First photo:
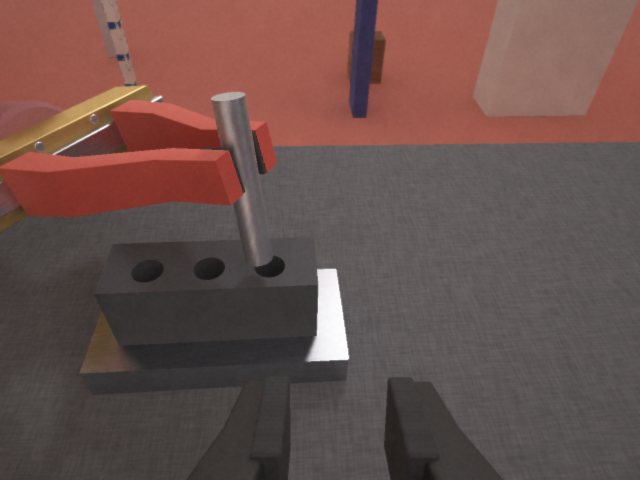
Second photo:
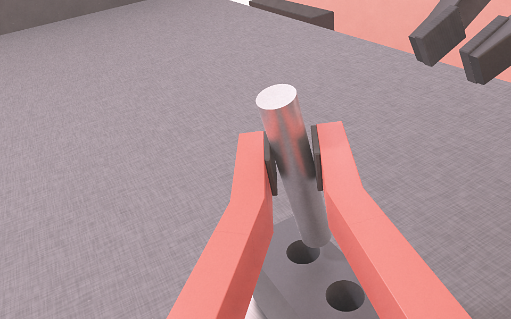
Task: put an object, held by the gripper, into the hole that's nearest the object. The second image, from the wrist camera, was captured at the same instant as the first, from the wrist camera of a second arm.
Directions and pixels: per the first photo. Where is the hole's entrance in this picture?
[269, 266]

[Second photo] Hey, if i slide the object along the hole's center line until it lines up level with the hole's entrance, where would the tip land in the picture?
[317, 252]

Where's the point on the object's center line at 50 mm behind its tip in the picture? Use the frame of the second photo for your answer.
[292, 153]

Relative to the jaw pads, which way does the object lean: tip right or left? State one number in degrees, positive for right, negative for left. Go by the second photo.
6

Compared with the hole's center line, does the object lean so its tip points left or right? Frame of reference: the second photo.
right

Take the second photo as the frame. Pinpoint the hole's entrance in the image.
[303, 251]

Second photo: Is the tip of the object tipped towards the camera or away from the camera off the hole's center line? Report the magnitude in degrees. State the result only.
away, 11 degrees

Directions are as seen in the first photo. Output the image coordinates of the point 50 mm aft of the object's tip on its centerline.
[240, 158]

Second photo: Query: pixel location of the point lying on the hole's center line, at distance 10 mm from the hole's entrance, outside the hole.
[301, 235]

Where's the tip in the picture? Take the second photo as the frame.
[316, 235]

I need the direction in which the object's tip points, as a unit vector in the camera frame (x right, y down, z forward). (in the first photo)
[0.09, 0.85, 0.52]

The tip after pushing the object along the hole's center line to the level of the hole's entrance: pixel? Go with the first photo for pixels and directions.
[260, 273]

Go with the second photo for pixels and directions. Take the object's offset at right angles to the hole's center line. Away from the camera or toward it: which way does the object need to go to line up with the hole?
away

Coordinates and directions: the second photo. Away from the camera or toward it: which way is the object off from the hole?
toward

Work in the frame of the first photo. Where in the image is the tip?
[259, 258]

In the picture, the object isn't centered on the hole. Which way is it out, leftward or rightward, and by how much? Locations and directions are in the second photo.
Rightward, 6.5 mm

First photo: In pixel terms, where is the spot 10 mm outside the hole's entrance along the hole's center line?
[268, 251]

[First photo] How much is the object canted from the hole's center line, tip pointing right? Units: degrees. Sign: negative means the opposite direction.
5
